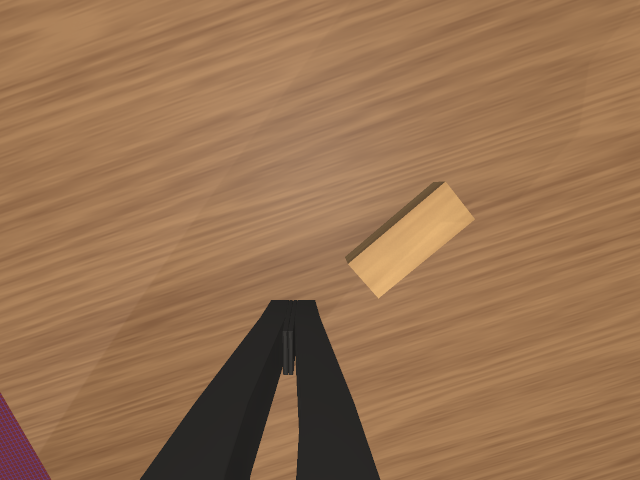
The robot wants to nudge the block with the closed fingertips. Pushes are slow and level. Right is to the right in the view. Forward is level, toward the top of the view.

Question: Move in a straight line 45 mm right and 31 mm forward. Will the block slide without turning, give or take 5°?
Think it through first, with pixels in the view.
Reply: The push goes from (293, 317) to (381, 258).
In the view, it goes mostly right.
The center of mass is at (406, 239).
The push's line passes through the center of mass.
Pushing right, through the center of mass, slides it with almost no turn.
Answer: Yes.
